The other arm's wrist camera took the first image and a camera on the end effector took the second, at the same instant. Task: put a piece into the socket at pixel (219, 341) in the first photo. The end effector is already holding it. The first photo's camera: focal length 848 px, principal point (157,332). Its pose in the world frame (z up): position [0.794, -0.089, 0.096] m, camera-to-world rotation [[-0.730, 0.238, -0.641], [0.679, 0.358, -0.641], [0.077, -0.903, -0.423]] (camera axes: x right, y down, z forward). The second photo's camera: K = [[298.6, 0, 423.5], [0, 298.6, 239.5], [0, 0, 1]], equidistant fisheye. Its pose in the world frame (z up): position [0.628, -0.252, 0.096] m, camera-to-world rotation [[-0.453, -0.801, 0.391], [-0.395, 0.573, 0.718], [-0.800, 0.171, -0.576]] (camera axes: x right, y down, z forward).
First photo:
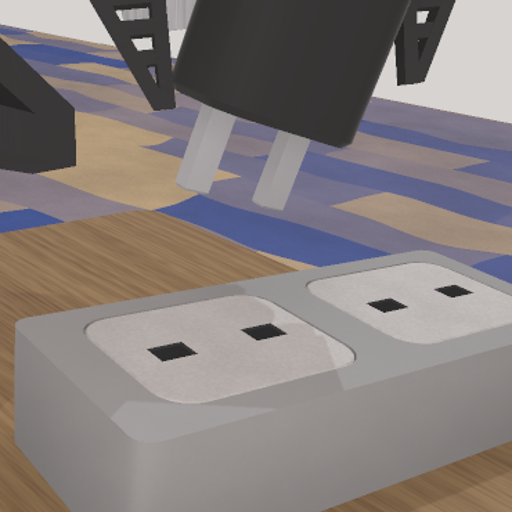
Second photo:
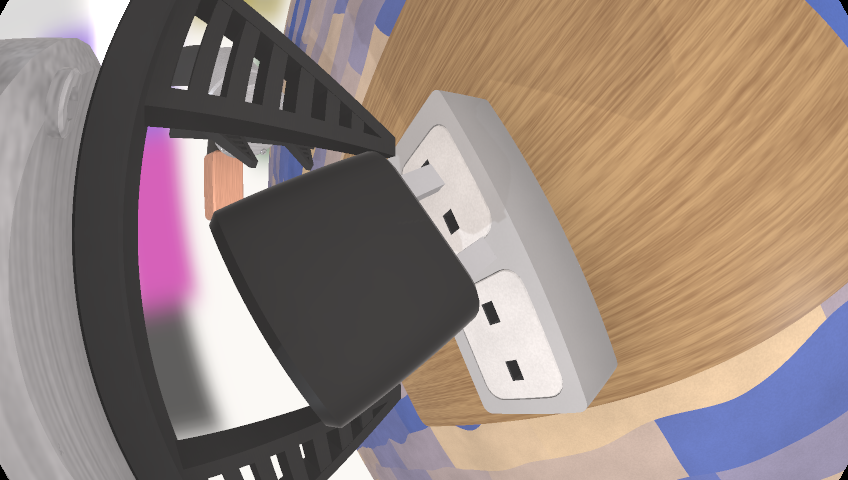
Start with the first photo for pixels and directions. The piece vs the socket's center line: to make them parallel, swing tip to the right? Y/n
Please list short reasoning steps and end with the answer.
Tip at (230,198)
30 mm back along its center line: (281,61)
If it were straight, that would be at (246,55)
The difference has a component of 35.3 px to the right
At about 4.91 px/mm, that's 35.3 / 4.91 = 7.2 mm
Its rear end leans asin(7.2 / 30) = 14° that way, so its tip points to the left
Answer: yes
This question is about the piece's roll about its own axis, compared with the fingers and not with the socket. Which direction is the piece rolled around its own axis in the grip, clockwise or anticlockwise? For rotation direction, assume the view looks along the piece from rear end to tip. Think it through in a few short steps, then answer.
Across its tip, its midline runs from (179,187) to (276,209)
Square in the fingers, that would run from (169,179) to (288,217)
So it's rolled about 25° anticlockwise
Answer: anticlockwise
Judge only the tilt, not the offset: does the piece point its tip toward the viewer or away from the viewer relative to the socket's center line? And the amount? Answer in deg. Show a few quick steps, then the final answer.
If it were straight, the piece would be seen about 74° from end-on
It's seen about 81° from end-on
Its rear end leans 81 - 74 = 7° away from the viewer, so its tip points toward the viewer
Answer: toward, 7°
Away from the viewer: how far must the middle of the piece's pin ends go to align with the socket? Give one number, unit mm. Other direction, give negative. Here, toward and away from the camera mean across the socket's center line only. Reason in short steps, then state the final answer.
The first photo: tip at (230,198), socket at (219,341)
The second photo: tip at (460,212), socket at (439,195)
Let g be the gap along the axis, d the offset away from the first photo's camera, and s the offset to the right in the first photo
s ≈ -1.3 mm
In the first photo it looks 31.1 mm out along the axis: 0.9 g + 0.43 d = 31.1
In the second photo it looks -4.9 mm out along the axis: 0.77 g - 0.62 d + 0.12 s = -4.9
Solving: g = 19.4 mm, d = 31.7 mm
Answer: -31.7
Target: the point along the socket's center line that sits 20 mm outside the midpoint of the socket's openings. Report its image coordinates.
(231,243)
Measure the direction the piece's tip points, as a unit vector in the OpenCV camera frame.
[-0.32, 0.89, 0.32]
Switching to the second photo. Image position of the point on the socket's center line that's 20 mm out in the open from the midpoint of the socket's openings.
(392,200)
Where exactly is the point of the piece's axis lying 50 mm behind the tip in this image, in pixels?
(270,324)
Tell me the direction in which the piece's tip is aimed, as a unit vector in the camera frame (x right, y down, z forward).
[0.70, -0.42, 0.57]
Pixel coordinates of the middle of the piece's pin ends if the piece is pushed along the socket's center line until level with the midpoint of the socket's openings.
(508,205)
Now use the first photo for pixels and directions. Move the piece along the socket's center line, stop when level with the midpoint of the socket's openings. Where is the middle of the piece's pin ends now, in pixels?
(220,281)
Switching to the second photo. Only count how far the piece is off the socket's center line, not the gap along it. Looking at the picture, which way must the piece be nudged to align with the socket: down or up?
Up
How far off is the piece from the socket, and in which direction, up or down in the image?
5.8 mm down
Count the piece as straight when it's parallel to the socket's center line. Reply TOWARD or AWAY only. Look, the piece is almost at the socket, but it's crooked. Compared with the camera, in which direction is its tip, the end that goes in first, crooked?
AWAY
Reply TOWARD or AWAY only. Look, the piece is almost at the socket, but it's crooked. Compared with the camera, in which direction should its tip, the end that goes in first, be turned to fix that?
TOWARD
